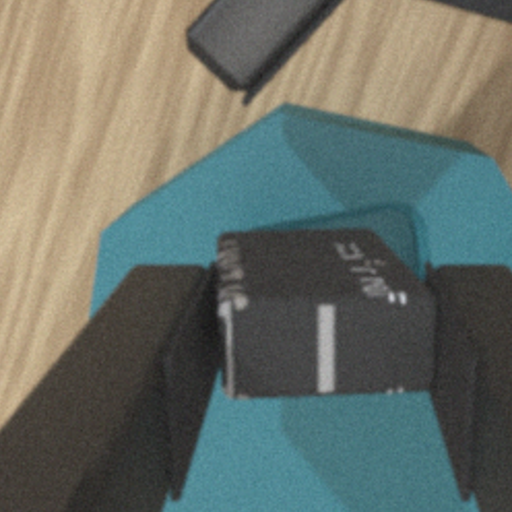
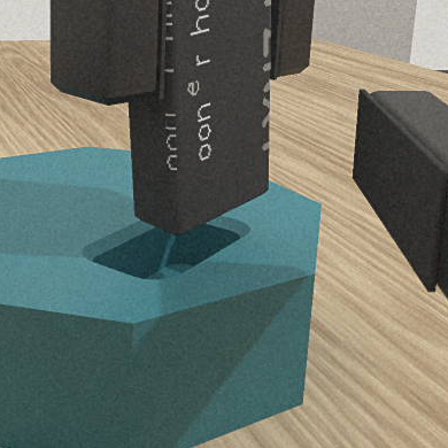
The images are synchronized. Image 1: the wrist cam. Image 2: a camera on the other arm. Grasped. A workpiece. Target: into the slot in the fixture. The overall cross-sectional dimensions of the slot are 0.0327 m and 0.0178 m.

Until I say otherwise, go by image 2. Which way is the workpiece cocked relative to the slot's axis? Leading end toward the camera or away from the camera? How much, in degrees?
away, 5.6 deg
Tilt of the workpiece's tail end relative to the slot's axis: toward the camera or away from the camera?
toward
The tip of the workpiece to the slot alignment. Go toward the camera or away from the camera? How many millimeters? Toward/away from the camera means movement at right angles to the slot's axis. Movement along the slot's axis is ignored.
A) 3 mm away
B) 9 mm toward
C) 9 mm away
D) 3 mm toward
D
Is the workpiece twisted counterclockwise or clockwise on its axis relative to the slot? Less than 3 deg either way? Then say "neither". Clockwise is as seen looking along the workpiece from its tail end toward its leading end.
clockwise
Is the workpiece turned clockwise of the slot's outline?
Yes.
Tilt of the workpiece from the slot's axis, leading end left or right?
right
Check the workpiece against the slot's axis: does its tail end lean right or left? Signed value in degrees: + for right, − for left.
-3.8
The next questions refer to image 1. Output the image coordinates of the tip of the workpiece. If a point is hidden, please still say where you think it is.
(297, 265)
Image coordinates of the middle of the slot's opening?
(332, 272)
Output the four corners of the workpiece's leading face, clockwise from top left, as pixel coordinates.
(221, 235), (371, 232), (370, 294), (223, 299)
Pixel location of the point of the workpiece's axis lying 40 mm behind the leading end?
(325, 331)
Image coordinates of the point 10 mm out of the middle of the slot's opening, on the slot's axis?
(333, 286)
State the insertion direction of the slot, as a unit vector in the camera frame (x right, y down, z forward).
[0.00, -0.30, 0.95]
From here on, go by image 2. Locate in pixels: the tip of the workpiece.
(203, 205)
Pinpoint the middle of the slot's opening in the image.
(170, 239)
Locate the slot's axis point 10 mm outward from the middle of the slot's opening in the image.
(171, 192)
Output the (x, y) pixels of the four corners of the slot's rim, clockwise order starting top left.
(83, 252), (179, 207), (248, 226), (158, 279)
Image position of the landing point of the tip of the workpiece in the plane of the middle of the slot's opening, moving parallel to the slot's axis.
(201, 235)
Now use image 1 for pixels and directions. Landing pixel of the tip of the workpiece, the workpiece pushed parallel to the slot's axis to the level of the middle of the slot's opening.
(298, 256)
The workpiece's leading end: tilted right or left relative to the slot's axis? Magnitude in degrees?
left, 6.7 deg
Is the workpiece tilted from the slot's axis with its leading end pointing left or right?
left
